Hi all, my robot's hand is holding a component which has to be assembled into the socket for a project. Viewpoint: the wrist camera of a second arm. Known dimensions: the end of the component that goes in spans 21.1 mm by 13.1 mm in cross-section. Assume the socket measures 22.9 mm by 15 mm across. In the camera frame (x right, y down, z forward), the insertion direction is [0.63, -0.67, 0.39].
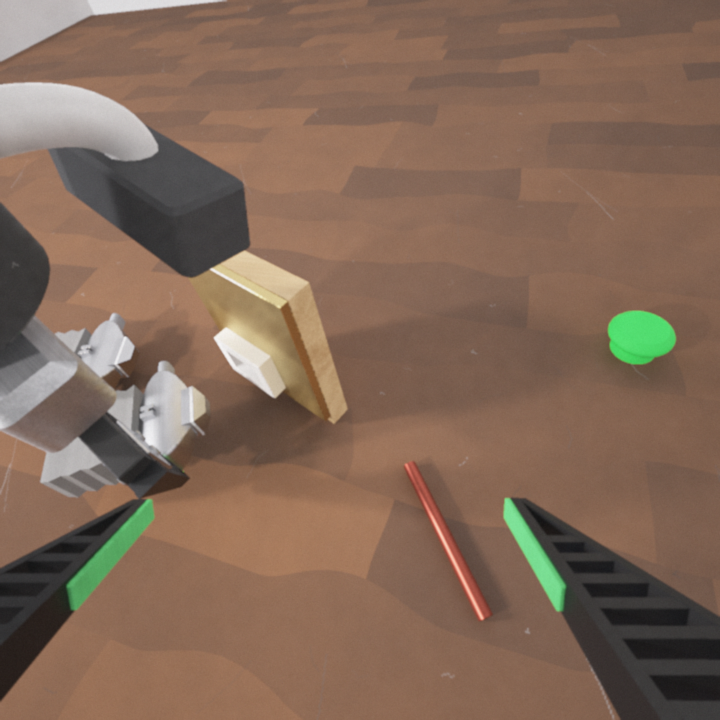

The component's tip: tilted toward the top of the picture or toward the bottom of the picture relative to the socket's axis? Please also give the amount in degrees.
25° down
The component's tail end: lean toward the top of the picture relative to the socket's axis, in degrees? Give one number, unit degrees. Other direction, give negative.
25
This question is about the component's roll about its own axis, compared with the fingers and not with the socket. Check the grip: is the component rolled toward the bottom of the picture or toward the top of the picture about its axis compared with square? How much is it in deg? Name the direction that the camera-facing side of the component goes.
11° up
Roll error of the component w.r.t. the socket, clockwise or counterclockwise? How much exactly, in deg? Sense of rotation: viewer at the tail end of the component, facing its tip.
0°
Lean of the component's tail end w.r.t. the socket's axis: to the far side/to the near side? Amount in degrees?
25° to the far side
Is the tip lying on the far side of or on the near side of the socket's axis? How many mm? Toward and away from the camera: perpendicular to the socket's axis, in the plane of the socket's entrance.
Unclear from this view: probably between 6 mm to the near side and 5 mm to the far side. I'd look again from closer, or from another side.
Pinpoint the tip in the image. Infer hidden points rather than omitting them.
(207, 407)
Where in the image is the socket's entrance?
(244, 368)
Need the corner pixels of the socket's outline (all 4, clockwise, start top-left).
(225, 350), (253, 369), (263, 386), (236, 367)
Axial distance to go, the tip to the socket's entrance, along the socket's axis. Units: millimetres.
27 mm
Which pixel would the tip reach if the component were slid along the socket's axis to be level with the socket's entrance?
(247, 370)
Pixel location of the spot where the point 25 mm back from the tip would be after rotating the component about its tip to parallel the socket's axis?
(167, 444)
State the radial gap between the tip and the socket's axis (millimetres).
3
